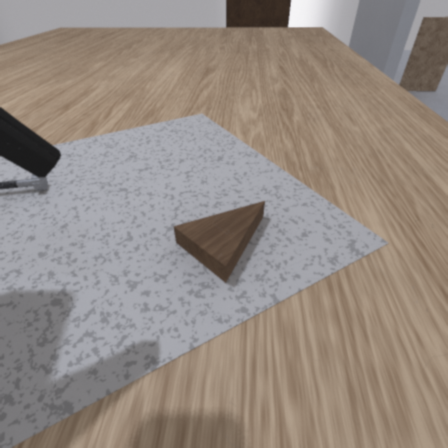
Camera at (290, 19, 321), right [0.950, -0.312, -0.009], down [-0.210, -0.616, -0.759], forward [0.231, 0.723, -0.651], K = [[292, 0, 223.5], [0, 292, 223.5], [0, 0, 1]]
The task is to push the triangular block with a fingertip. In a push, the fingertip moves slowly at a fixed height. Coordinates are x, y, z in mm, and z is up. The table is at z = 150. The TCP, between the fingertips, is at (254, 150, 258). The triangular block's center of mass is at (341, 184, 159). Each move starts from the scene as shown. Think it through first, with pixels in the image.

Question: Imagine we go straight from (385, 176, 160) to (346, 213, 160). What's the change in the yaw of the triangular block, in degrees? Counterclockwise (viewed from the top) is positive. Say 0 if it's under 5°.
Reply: Center of mass: (222, 236)
Path: (276, 230) to (217, 214)
Looking along the push, its line passes 24 mm right of the center of mass.
Pushing on the right turns it counterclockwise.
Answer: 61

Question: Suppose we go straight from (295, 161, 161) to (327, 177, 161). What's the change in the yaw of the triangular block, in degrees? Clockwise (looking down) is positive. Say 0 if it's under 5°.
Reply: Center of mass: (222, 236)
Path: (170, 270) to (208, 245)
The line of the push goes through the center of mass.
That leaves almost no lever to turn it.
Answer: 0

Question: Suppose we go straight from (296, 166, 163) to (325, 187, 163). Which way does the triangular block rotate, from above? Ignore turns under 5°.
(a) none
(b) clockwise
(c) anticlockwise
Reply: Center of mass: (222, 236)
Path: (171, 262) to (202, 235)
Looking along the push, its line passes 12 mm left of the center of mass.
Pushing on the left turns it clockwise.
Answer: b

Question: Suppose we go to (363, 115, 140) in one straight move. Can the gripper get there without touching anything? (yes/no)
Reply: Path of the gripper's tip: (53, 166) to (284, 314)
Height above the table: 108 mm to -10 mm
After 147 mm, a finger hits the table at (261, 307).
Answer: no

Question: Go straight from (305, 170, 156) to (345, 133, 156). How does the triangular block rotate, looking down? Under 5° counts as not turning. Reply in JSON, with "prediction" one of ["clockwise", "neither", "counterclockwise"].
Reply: Center of mass: (222, 236)
Path: (182, 262) to (250, 286)
Looking along the push, its line passes 35 mm right of the center of mass.
Pushing on the right turns it counterclockwise.
Answer: {"prediction": "counterclockwise"}

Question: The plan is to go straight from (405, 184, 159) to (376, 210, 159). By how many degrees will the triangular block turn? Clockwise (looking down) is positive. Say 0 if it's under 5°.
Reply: Center of mass: (222, 236)
Path: (293, 220) to (250, 209)
Looking along the push, its line passes 43 mm right of the center of mass.
Pushing on the right turns it counterclockwise.
Answer: -27

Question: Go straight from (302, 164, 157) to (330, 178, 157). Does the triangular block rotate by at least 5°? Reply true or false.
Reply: Center of mass: (222, 236)
Path: (179, 268) to (211, 247)
The line of the push goes through the center of mass.
That leaves almost no lever to turn it.
Answer: false

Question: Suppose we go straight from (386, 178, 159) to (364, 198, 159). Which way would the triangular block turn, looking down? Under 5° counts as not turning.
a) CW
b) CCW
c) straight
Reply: Center of mass: (222, 236)
Path: (275, 230) to (243, 220)
Looking along the push, its line passes 26 mm right of the center of mass.
Pushing on the right turns it counterclockwise.
Answer: b
